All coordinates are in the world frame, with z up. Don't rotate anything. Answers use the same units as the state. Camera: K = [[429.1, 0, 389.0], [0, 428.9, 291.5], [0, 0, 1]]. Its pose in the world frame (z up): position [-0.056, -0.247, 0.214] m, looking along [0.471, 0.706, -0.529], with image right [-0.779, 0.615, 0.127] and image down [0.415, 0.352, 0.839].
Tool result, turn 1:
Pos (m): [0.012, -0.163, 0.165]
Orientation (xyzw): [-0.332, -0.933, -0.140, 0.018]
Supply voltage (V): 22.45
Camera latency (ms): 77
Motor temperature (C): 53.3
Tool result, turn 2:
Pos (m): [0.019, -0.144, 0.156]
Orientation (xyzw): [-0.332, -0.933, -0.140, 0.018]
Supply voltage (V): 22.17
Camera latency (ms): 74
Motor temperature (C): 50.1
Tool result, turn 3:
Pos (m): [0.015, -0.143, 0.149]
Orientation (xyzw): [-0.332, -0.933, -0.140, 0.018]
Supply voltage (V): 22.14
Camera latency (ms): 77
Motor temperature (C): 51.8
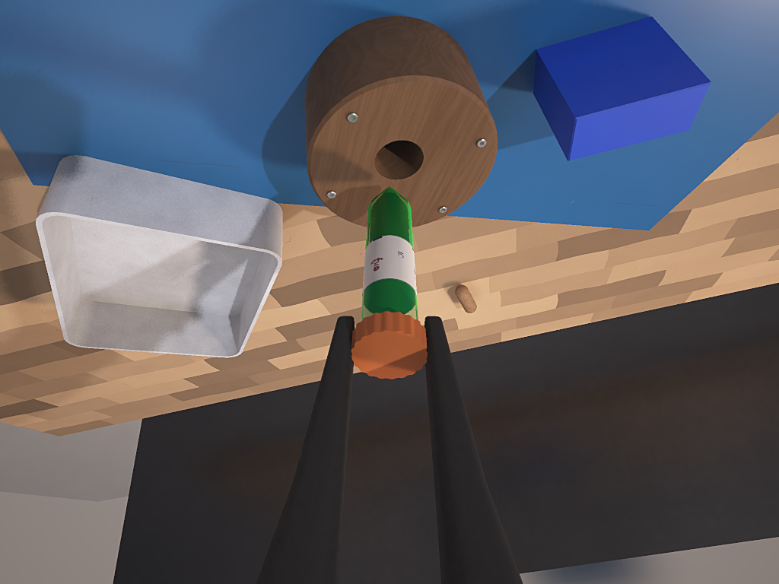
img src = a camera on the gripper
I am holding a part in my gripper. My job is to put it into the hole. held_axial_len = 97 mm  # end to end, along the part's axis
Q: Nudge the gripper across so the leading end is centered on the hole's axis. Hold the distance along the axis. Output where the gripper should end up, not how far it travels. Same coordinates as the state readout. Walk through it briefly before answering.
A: Now at [0.015, -0.143, 0.149]
Move by [-0.011, -0.005, 0.000]
x: 0.015 - 0.011 = 0.004
y: -0.143 - 0.005 = -0.148
z: 0.149 + 0.000 = 0.149
Answer: [0.004, -0.148, 0.149]

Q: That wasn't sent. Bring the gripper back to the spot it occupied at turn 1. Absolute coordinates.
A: [0.012, -0.163, 0.165]

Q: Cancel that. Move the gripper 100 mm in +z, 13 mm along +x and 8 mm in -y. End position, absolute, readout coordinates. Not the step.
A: [0.028, -0.151, 0.249]
